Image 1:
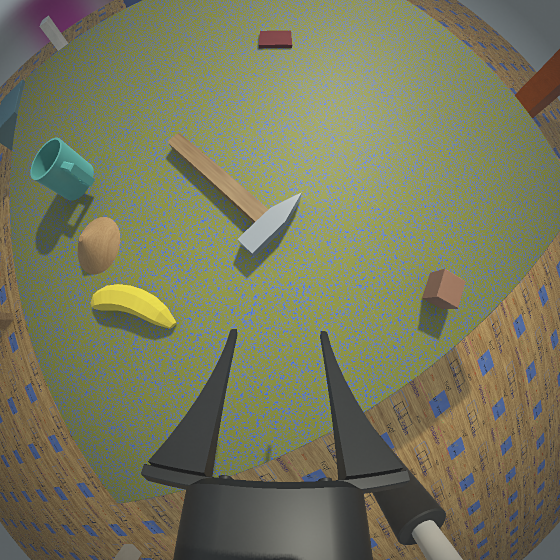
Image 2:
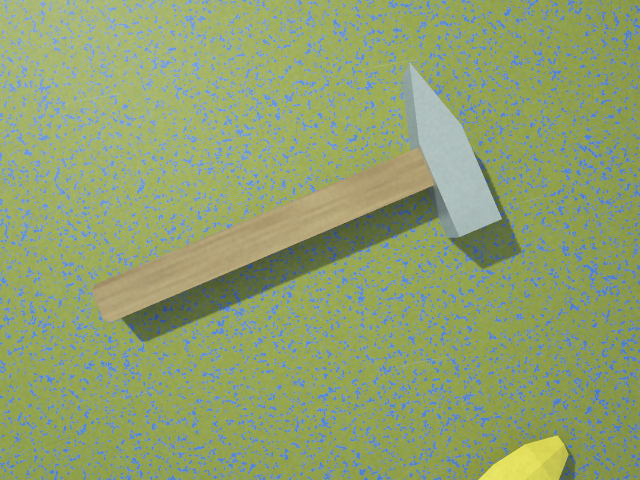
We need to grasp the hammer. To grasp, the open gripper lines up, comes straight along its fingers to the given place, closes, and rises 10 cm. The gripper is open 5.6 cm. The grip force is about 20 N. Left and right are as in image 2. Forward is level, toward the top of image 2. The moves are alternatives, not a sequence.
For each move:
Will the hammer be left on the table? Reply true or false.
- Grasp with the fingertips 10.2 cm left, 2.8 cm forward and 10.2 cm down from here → true
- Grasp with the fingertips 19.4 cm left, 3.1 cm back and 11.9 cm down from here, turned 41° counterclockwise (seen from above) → true
